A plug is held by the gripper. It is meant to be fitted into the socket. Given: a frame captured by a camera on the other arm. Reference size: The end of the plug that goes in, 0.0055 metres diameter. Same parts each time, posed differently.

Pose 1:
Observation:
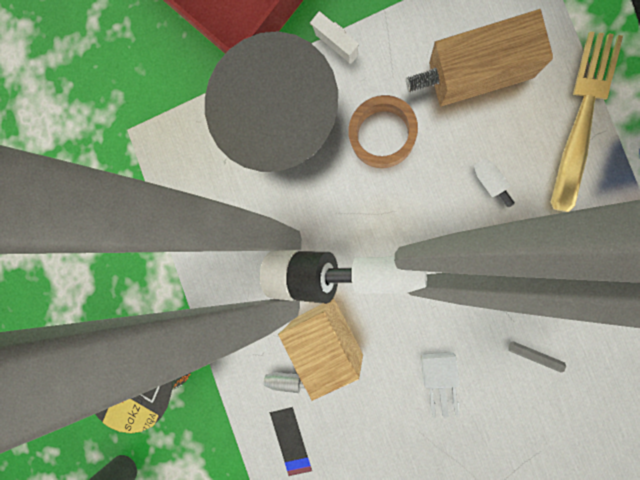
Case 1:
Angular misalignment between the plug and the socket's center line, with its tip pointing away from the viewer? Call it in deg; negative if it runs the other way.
-7
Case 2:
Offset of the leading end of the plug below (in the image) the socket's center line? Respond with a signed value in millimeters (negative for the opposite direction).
-1
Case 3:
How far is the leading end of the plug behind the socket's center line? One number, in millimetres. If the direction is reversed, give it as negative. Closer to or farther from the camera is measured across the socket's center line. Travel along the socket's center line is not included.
-2
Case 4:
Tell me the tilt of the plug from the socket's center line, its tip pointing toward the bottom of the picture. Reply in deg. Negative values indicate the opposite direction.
4

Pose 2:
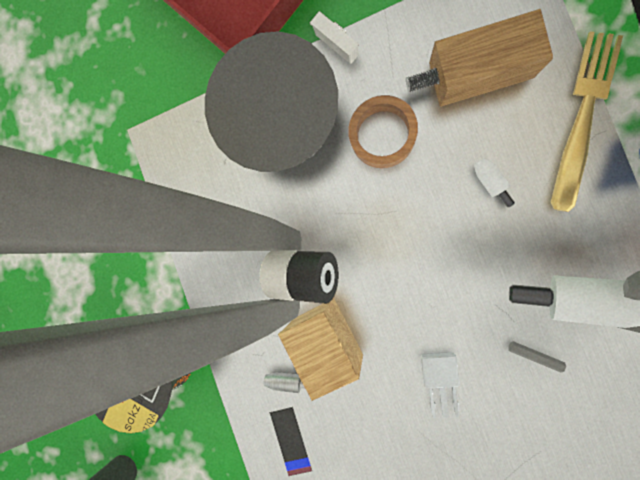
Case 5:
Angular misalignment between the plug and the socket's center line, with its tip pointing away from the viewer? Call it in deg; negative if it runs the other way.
-4
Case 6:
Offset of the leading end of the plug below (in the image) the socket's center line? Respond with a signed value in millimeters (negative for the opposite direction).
1
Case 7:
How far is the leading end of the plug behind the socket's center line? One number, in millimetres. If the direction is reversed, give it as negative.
1
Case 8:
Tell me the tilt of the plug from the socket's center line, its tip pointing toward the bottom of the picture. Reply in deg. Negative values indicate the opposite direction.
-1

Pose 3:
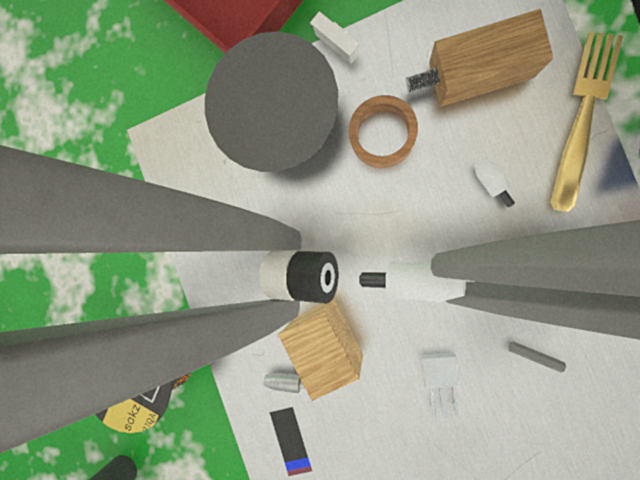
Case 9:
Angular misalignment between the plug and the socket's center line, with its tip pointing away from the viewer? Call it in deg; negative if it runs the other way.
-1
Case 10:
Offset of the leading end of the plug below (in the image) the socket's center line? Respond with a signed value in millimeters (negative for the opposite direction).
0
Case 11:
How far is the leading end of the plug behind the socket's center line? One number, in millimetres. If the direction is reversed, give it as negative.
2
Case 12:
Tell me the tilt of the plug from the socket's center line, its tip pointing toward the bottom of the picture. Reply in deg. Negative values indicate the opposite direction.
2

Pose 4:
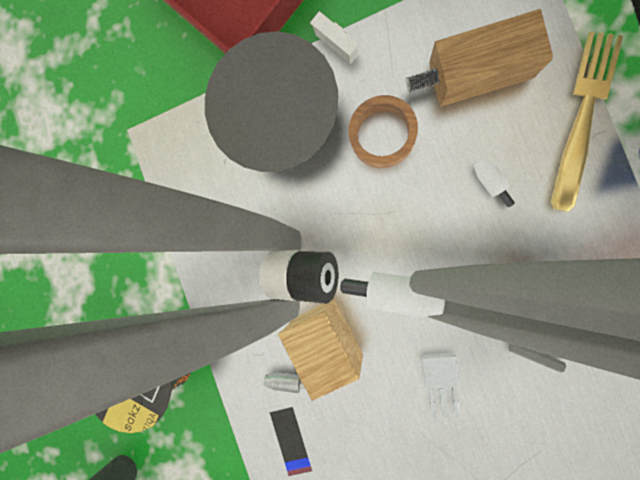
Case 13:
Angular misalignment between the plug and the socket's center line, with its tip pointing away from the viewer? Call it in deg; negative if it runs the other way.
-5
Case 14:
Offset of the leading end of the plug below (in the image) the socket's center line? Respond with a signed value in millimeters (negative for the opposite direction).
2
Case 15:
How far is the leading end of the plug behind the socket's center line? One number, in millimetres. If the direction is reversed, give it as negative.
-2
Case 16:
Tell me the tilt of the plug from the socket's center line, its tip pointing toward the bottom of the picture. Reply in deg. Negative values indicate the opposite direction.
-4

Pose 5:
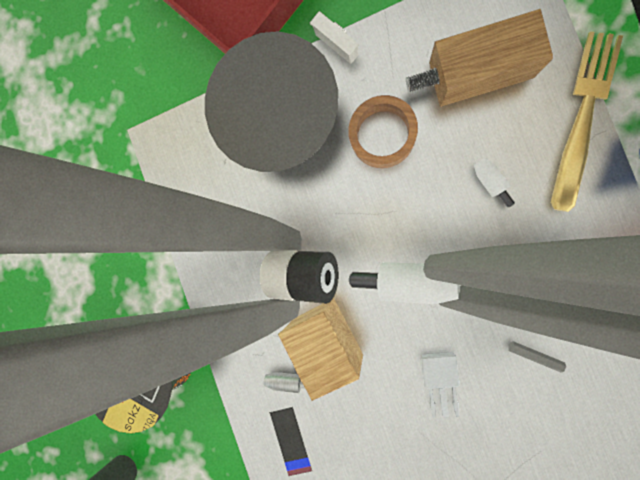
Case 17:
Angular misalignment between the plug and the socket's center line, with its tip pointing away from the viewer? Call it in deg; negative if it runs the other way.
-4
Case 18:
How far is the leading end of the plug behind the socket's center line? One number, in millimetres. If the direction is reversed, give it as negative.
-5
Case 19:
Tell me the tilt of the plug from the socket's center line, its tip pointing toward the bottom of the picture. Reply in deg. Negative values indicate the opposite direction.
1
